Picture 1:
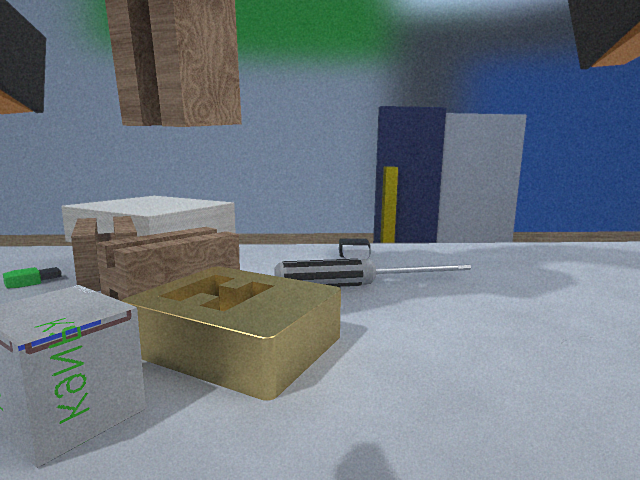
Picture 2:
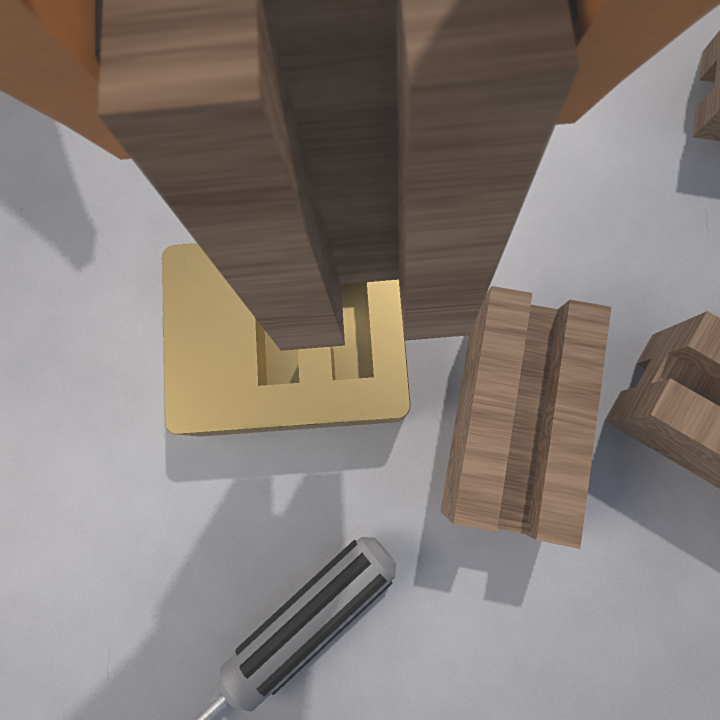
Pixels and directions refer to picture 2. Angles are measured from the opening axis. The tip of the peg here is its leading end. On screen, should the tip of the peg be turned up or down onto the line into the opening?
up
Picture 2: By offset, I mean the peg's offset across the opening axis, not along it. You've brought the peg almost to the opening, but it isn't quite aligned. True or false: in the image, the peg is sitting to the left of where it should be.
False
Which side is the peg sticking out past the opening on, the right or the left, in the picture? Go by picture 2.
right
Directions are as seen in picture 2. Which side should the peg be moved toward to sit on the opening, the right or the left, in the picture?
left
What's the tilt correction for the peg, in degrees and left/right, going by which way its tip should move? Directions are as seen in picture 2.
2° left
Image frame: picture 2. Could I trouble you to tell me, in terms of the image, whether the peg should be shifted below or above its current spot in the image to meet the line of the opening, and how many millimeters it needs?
Above, 2 mm
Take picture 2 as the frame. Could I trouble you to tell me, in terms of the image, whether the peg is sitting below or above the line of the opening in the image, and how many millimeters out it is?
Below, 2 mm
